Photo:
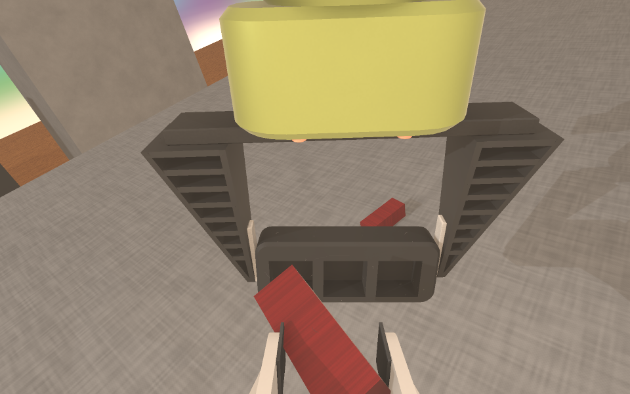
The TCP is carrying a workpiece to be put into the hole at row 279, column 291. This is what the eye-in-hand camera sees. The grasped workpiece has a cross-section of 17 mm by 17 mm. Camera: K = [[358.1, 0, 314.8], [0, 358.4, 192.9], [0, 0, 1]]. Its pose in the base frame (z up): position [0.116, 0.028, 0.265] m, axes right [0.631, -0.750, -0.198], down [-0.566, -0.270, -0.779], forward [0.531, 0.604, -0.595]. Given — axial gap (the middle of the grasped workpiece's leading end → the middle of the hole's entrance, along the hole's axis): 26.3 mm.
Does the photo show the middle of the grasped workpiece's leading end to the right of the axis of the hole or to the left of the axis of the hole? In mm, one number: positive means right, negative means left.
-2.5
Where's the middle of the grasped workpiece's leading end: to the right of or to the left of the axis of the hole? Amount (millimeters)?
2.5 mm left
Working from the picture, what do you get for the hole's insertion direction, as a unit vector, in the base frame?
[0.70, 0.66, -0.26]
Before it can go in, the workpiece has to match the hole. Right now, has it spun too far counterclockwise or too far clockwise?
counterclockwise
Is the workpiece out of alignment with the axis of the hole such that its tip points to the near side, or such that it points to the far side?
near side
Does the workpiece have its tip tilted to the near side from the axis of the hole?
yes
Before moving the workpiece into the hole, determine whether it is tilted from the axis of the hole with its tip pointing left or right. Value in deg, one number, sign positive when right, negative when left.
-31
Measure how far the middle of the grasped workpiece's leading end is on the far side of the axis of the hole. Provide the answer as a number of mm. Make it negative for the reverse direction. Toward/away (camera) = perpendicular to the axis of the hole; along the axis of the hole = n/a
-13.2
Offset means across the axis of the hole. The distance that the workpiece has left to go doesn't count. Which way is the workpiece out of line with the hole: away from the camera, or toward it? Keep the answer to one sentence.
It is out of line toward the camera.
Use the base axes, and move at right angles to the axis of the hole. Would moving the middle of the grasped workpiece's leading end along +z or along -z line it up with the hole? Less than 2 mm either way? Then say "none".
-z
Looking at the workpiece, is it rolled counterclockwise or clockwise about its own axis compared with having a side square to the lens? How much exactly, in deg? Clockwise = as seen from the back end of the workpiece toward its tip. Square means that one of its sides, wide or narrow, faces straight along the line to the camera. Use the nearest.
5 degrees counterclockwise
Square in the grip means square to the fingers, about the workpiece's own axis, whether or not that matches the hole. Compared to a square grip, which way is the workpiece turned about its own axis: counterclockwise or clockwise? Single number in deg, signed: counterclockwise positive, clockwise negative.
26
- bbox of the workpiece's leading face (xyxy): [253, 264, 310, 317]
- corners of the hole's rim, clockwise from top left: [268, 260], [312, 260], [312, 296], [270, 296]
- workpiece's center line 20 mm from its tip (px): [311, 331]
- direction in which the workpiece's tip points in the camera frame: [-0.51, -0.45, 0.74]
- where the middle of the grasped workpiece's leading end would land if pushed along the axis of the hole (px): [288, 253]
